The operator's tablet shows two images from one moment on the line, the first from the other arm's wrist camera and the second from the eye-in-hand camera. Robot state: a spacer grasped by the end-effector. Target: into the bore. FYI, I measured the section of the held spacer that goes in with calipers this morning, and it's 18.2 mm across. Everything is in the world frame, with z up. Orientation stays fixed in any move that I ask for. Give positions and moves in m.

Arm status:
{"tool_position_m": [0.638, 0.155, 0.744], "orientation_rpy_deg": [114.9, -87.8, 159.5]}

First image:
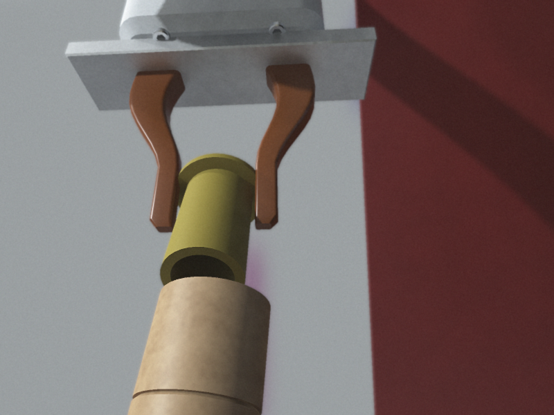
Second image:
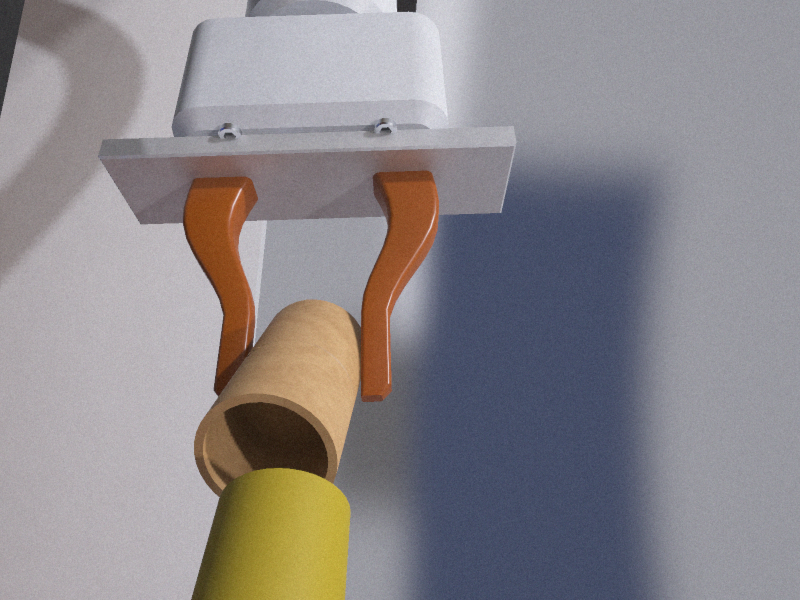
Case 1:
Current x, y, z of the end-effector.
[0.638, 0.155, 0.744]

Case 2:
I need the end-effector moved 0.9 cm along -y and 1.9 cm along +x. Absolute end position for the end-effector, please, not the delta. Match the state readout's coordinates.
[0.657, 0.146, 0.744]
